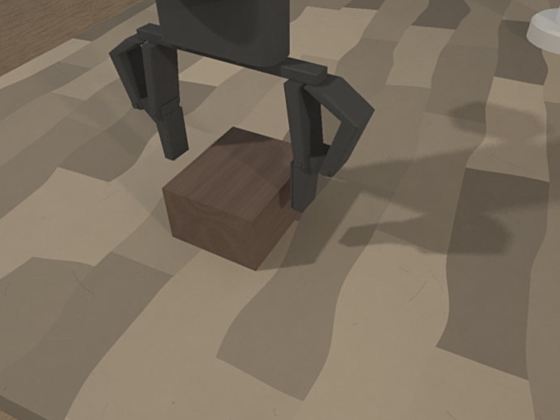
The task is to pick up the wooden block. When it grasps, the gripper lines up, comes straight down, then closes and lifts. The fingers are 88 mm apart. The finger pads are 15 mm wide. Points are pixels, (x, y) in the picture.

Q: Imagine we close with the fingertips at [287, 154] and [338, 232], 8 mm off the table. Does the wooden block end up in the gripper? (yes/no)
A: no
